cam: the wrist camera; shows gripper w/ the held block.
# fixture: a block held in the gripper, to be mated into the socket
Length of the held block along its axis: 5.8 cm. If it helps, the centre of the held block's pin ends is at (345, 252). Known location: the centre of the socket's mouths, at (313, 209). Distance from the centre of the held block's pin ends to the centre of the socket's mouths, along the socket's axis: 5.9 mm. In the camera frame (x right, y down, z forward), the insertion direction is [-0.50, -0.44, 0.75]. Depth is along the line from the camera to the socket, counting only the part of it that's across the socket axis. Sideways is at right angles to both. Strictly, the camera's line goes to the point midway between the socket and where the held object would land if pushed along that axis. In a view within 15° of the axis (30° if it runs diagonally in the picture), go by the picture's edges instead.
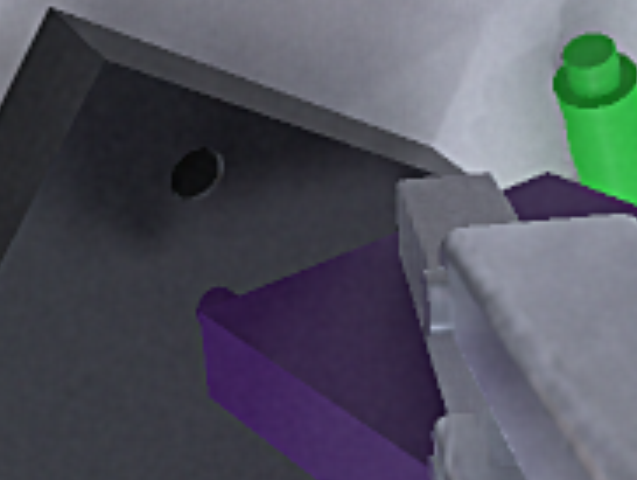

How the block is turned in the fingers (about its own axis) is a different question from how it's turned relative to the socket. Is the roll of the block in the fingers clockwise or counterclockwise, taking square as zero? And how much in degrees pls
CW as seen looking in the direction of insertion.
0.0°
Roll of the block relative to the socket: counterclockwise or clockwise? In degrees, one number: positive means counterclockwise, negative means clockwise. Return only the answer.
31.5
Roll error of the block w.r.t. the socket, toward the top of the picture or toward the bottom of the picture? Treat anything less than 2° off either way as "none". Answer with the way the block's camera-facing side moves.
Down
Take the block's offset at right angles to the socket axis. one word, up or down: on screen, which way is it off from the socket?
down
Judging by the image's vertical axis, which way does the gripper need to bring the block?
Up
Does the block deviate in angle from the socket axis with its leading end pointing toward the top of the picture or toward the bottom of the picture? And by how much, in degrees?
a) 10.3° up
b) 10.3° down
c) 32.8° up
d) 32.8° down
b
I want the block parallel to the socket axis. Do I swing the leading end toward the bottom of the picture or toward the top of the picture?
Up
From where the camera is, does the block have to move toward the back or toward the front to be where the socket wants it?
front
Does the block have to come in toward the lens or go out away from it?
in
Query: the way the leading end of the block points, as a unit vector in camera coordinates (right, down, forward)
[-0.55, -0.24, 0.80]
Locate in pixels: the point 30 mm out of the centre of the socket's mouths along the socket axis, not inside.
(476, 355)
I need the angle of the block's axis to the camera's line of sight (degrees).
44.3°
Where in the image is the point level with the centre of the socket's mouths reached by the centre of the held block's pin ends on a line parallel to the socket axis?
(317, 226)
